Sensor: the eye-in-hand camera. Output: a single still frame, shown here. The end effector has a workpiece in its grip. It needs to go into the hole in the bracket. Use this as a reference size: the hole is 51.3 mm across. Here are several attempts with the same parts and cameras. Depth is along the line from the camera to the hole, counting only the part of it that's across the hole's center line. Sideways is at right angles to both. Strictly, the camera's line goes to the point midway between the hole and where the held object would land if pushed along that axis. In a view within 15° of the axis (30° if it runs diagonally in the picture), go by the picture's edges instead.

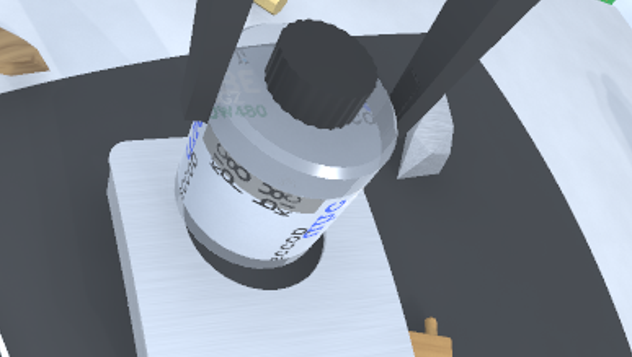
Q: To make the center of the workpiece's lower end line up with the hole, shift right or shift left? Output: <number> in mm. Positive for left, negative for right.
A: -6

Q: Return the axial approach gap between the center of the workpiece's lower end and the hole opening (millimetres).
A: 10

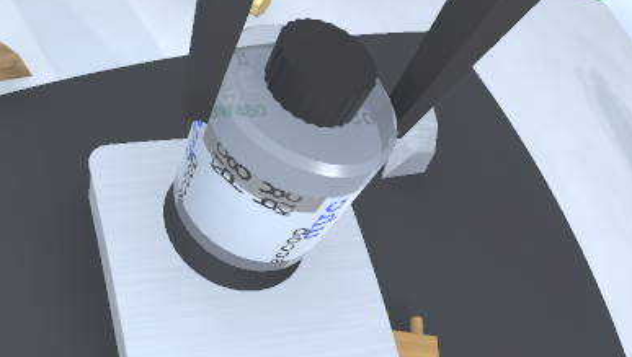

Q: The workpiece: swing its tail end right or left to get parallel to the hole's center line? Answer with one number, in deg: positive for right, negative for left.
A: 0

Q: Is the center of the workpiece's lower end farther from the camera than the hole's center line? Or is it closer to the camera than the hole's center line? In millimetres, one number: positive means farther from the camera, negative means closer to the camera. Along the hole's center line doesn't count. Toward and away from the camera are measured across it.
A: 0

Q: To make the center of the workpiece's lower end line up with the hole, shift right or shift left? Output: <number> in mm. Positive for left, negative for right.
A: 0

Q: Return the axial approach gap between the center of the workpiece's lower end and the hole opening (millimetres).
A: 12

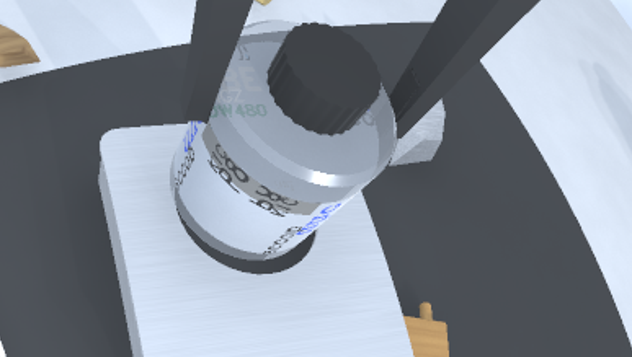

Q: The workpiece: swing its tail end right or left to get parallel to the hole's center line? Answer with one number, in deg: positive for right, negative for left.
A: -4

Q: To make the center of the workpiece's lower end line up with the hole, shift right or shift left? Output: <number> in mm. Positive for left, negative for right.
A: -4

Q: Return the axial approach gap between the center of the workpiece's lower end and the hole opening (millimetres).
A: 8

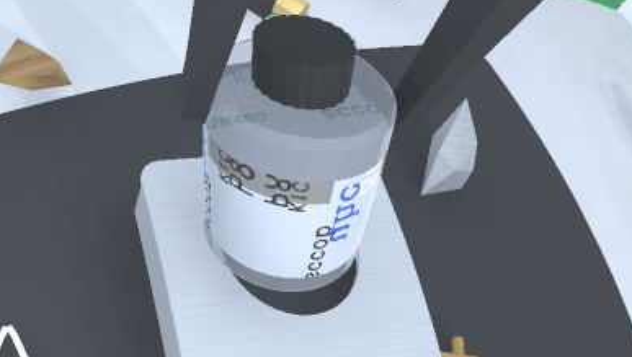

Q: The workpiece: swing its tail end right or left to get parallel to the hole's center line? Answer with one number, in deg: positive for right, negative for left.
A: 18

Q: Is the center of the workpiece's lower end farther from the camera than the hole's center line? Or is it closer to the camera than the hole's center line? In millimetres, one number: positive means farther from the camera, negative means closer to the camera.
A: -6

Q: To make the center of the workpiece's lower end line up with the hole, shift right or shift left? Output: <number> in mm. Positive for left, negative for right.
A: -5

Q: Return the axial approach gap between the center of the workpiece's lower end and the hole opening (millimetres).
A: 9

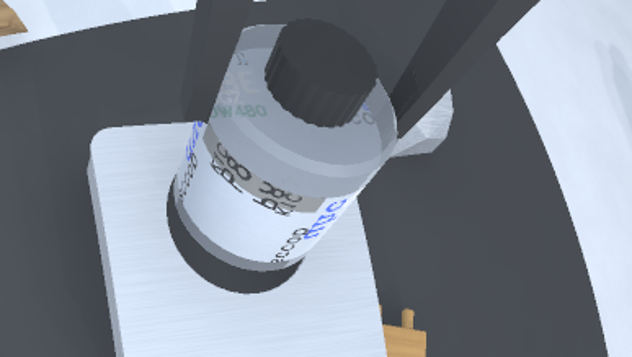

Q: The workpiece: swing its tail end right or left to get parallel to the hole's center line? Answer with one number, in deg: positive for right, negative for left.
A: 2

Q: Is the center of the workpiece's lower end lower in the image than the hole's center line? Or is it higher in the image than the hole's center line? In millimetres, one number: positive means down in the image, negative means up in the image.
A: -3

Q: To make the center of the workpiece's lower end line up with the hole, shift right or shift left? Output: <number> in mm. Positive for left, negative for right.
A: 0

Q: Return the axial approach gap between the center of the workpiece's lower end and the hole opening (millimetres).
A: 6

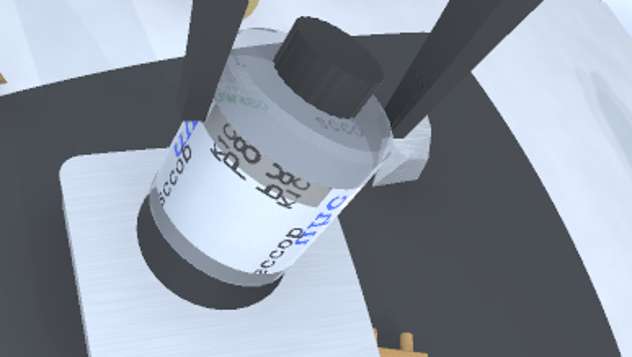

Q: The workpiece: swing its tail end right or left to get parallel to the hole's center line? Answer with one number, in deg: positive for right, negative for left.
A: -5

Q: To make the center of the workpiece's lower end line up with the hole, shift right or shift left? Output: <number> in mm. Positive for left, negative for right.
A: 0

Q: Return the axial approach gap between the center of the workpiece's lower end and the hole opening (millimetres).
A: 8

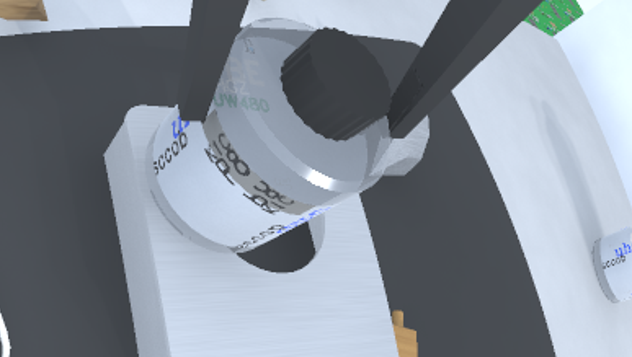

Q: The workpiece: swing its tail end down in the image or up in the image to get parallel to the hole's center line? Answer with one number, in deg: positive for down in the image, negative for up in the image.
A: -3

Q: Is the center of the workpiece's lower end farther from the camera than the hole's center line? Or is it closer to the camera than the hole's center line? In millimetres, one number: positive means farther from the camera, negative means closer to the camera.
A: -16

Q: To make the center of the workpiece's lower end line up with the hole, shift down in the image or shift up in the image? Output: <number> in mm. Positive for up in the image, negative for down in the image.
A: -16

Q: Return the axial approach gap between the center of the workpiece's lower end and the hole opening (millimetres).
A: 4

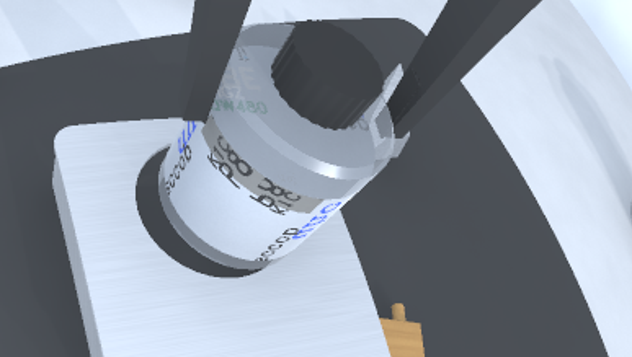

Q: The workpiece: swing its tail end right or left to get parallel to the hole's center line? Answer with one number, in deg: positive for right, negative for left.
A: -3

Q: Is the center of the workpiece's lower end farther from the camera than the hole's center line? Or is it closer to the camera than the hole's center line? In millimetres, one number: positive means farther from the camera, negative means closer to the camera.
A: 4

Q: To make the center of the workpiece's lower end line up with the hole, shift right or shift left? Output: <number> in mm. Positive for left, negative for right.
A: 4

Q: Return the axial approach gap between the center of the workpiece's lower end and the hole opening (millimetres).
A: 1
